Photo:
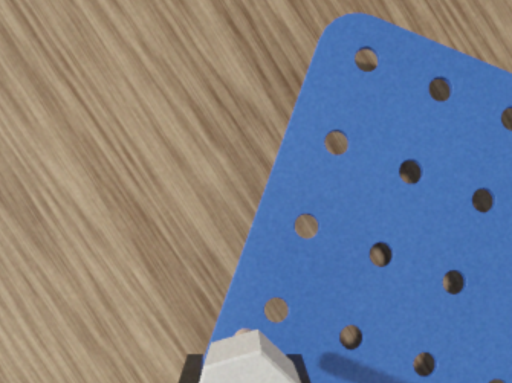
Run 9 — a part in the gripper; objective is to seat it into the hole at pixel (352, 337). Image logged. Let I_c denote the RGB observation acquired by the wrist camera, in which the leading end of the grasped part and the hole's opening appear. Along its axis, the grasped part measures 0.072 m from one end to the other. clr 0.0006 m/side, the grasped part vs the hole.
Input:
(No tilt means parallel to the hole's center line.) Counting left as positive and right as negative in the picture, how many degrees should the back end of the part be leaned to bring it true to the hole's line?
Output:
-5°
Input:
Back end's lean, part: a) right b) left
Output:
b
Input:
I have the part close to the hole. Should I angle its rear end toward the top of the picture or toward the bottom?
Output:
Top
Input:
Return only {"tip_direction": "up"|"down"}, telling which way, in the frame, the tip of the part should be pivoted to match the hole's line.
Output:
{"tip_direction": "down"}
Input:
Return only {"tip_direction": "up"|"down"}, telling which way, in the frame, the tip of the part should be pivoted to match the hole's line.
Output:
{"tip_direction": "down"}
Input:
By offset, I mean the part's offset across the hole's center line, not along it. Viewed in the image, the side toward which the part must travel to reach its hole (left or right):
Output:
Right
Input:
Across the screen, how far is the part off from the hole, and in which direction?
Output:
35.5 mm to the left
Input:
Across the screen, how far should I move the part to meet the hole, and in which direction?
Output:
35.5 mm to the right
